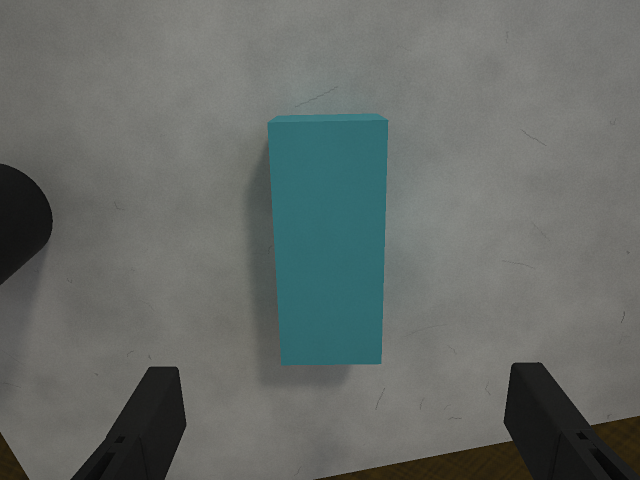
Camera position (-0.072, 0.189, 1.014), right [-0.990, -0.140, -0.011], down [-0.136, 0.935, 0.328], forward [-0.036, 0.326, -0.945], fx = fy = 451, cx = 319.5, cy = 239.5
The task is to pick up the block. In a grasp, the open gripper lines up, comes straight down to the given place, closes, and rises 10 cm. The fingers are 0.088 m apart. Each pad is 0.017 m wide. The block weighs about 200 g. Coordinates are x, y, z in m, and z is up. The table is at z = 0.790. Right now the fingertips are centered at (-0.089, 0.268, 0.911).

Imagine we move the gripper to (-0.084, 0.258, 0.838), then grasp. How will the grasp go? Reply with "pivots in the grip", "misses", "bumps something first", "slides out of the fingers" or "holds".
misses

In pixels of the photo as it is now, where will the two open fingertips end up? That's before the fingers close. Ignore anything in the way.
(225, 260) and (435, 257)

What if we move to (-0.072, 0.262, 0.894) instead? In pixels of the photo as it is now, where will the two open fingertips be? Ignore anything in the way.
(145, 335) and (435, 331)
